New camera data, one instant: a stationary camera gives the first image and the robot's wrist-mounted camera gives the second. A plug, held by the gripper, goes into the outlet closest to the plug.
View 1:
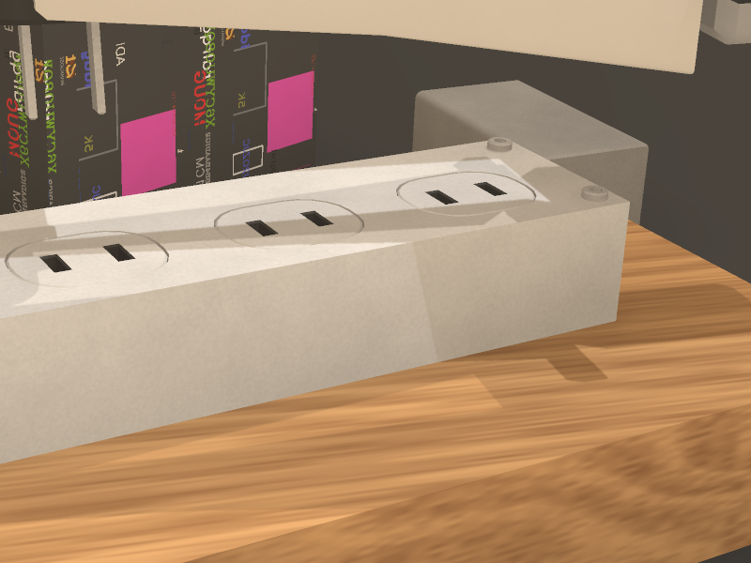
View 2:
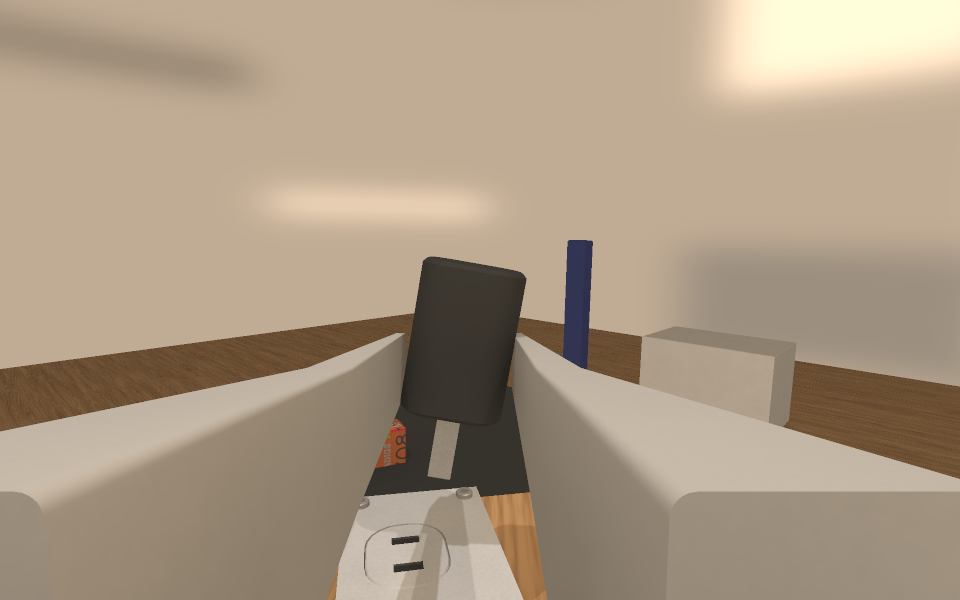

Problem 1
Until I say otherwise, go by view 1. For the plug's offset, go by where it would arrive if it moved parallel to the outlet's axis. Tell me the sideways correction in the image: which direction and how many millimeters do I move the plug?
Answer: Right, 3 mm
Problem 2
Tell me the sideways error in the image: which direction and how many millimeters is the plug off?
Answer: Left, 3 mm
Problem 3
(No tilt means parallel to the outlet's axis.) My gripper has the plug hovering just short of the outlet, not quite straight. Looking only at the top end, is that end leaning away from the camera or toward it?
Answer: Away from the camera.
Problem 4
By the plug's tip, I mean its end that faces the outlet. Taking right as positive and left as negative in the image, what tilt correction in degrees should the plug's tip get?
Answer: -3°
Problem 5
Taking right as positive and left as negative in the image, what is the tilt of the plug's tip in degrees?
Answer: 3°
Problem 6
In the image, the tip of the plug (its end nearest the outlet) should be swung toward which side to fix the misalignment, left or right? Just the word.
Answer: left
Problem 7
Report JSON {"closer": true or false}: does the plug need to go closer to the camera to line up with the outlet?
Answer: {"closer": true}
